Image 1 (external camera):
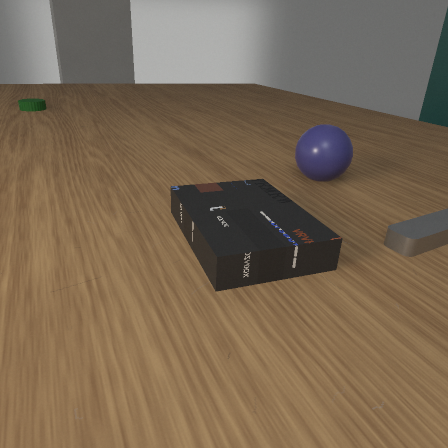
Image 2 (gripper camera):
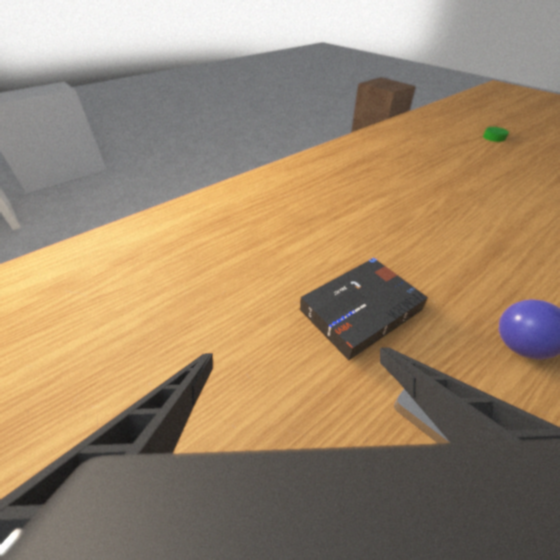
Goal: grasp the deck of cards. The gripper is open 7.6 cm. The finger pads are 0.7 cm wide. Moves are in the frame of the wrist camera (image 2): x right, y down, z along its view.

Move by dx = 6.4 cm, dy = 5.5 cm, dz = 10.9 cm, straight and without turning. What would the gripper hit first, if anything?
The wrench

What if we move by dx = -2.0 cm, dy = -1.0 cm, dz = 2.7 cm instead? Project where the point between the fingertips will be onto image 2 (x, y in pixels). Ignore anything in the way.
[256, 327]

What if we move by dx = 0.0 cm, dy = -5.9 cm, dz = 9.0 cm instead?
[290, 247]

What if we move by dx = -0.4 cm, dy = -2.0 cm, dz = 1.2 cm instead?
[288, 310]
